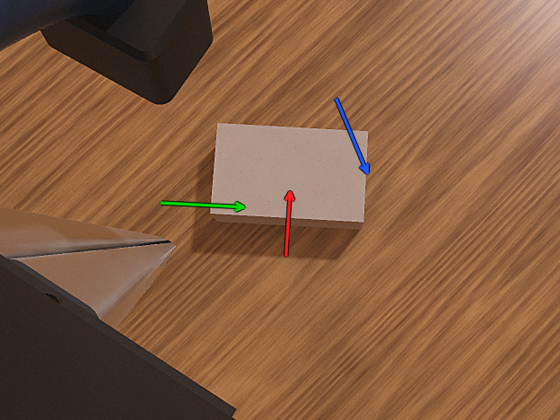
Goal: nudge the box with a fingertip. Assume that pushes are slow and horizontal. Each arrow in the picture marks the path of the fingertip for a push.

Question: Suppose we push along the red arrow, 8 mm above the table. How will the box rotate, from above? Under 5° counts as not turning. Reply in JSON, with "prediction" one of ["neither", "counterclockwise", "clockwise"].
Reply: {"prediction": "neither"}
